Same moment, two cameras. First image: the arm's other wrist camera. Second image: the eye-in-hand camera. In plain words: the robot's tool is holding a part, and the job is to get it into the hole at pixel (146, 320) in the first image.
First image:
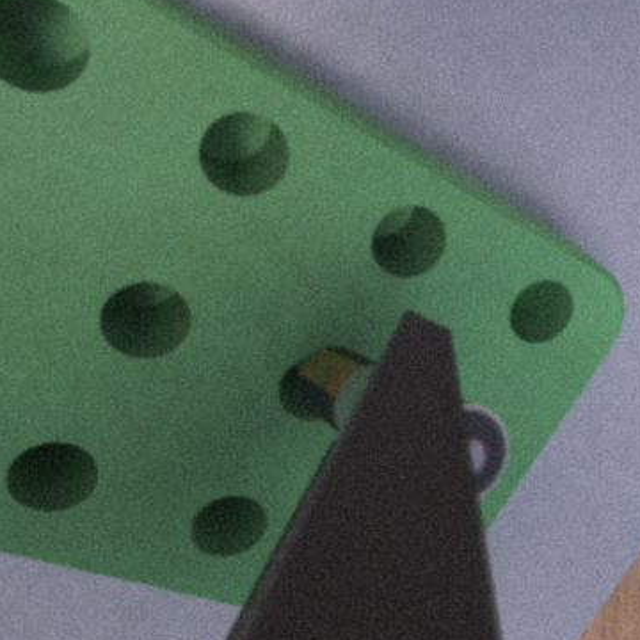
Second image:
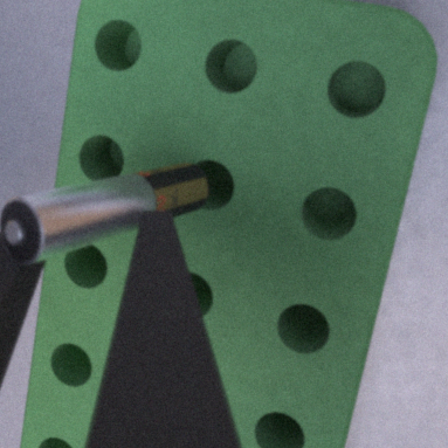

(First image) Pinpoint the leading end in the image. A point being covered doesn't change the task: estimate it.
[331, 381]

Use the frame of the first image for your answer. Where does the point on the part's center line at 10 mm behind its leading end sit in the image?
[354, 394]

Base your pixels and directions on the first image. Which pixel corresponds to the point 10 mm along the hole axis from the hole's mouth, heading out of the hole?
[148, 354]

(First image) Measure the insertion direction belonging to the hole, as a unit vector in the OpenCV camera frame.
[-0.39, -0.39, 0.83]

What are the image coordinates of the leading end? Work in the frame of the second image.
[190, 186]

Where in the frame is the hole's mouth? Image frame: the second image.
[189, 295]

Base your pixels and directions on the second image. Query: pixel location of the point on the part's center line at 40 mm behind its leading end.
[40, 225]

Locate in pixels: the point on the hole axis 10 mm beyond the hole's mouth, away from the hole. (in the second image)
[175, 313]

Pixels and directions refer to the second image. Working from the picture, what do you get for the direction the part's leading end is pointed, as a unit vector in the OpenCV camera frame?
[0.58, -0.10, 0.81]

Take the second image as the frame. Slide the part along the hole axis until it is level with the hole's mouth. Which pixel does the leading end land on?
[195, 183]

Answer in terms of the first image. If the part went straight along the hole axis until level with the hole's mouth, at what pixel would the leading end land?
[326, 369]

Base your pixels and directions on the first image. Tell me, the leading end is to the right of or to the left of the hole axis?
right

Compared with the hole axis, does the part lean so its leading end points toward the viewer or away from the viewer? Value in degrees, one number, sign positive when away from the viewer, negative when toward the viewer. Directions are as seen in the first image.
16

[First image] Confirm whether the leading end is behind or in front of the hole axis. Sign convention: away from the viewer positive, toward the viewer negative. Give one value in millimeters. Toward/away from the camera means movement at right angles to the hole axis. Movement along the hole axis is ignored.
14.5

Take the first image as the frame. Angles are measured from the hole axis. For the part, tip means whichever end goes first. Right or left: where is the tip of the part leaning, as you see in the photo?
left

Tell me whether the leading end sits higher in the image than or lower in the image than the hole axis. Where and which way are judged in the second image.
higher

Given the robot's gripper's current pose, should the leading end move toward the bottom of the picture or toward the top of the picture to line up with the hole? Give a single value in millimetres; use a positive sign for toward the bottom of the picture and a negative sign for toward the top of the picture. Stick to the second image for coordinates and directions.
25.8
